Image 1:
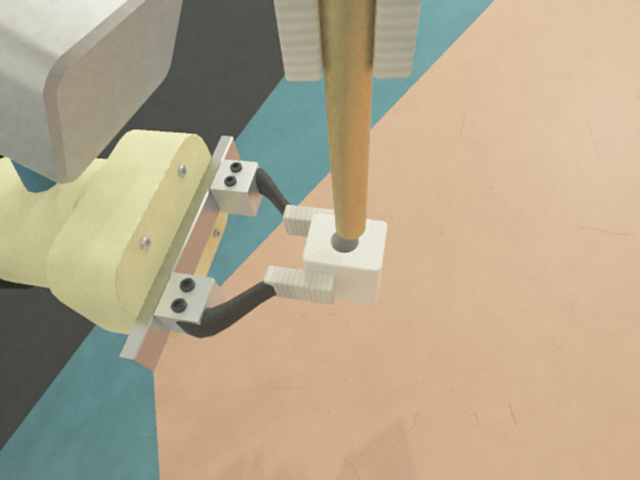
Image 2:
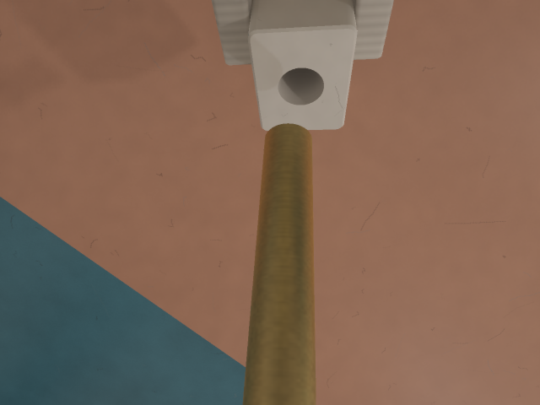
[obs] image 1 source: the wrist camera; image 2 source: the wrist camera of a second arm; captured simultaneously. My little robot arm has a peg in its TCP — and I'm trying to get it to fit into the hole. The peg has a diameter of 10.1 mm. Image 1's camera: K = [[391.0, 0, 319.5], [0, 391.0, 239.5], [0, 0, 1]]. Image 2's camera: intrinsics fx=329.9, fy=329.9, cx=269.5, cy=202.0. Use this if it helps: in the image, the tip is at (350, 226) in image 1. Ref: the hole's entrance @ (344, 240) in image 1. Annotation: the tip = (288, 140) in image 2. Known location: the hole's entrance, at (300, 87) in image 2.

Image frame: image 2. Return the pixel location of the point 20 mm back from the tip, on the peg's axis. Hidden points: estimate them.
(285, 223)
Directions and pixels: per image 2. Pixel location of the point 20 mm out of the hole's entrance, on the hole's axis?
(301, 156)
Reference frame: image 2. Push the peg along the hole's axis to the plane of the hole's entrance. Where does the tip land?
(289, 96)
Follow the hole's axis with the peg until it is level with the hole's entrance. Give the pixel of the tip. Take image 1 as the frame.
(350, 248)
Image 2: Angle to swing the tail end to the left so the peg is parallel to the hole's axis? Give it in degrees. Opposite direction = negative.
0
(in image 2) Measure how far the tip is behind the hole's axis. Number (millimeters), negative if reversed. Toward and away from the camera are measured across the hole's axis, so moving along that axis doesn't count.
+2.6
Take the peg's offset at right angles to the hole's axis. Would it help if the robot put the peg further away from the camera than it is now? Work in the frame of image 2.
No
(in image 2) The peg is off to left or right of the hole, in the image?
Left
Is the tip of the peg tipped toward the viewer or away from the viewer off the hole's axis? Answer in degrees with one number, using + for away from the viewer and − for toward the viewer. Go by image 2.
0
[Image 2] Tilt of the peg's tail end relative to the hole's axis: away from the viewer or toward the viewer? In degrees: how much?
0 degrees
